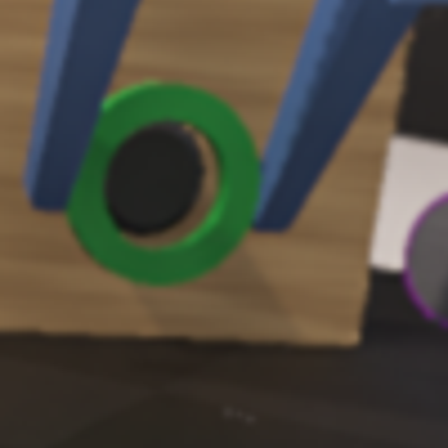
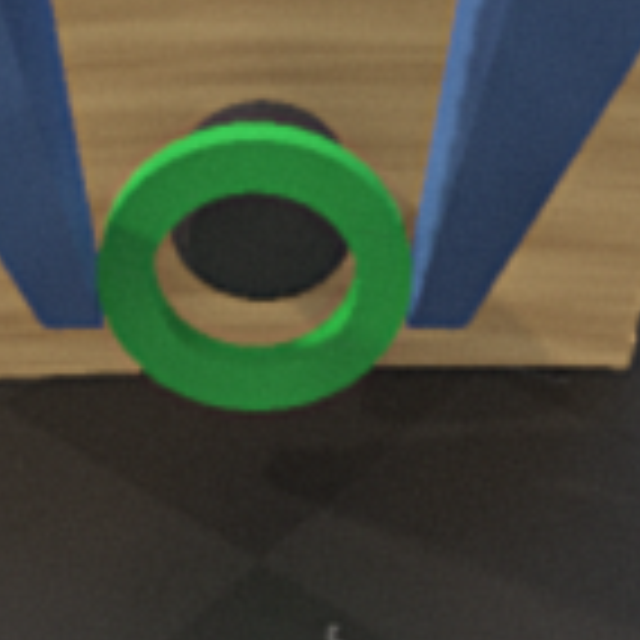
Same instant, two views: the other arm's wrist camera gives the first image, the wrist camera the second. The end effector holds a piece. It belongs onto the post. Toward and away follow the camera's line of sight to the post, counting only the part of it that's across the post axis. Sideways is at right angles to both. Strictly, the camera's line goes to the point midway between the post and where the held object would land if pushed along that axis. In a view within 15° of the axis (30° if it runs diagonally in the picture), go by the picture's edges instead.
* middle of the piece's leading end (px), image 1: (157, 183)
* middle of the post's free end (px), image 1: (151, 178)
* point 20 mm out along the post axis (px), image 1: (197, 200)
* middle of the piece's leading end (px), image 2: (255, 263)
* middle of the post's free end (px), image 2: (262, 236)
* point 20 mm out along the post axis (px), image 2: (264, 354)
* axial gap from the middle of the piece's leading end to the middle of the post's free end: 0.005 m
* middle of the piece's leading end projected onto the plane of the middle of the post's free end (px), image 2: (255, 236)
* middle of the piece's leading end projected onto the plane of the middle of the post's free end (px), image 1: (146, 178)
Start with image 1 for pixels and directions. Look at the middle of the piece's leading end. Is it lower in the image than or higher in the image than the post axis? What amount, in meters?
0.000 m
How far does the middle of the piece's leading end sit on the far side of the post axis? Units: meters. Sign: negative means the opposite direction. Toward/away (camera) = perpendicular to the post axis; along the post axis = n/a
-0.001
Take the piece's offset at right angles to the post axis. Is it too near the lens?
Yes
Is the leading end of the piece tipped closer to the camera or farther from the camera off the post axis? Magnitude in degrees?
farther, 2°
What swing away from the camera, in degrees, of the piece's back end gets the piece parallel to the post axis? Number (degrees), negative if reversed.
2
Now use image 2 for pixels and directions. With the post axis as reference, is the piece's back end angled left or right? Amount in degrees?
left, 1°
